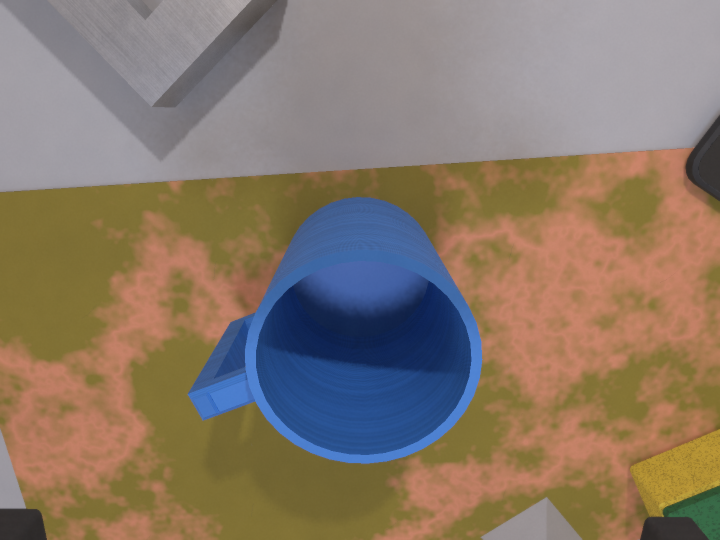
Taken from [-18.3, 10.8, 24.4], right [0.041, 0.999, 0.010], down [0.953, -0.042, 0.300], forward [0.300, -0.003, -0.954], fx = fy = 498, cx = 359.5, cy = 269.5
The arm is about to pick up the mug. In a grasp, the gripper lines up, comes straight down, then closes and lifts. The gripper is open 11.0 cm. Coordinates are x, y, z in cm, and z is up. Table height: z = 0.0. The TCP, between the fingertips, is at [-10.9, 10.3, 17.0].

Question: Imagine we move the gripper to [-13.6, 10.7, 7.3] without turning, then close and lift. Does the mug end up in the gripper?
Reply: No.
